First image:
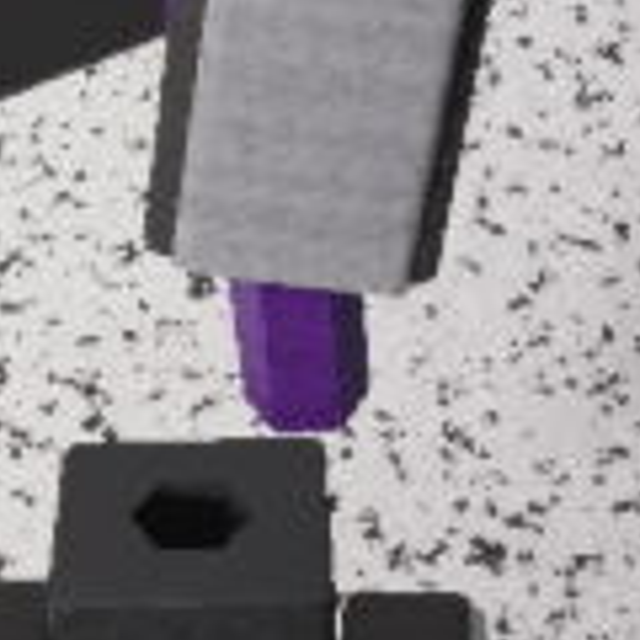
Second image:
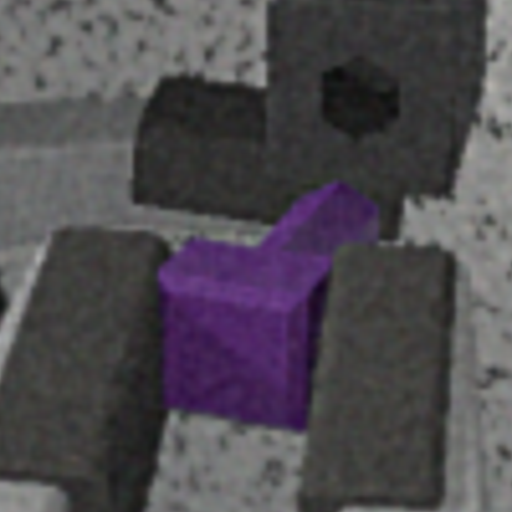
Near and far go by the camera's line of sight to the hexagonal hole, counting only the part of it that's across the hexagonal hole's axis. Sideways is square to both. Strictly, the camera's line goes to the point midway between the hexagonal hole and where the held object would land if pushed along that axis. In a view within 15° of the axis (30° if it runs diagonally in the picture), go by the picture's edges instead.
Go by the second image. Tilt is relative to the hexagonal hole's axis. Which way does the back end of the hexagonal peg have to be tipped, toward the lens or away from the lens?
Away from the lens

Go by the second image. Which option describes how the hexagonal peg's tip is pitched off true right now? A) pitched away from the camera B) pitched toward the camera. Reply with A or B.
A

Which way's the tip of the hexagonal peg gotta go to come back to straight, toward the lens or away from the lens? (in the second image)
Toward

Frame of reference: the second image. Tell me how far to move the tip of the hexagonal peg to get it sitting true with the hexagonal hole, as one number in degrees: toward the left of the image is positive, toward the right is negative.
7°

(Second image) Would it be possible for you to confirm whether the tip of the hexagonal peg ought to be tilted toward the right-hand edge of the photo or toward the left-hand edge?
It ought to be tilted toward the left-hand edge.

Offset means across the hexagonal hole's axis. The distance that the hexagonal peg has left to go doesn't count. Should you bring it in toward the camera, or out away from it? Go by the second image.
In toward the camera

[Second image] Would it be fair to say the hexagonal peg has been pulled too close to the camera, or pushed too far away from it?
pushed
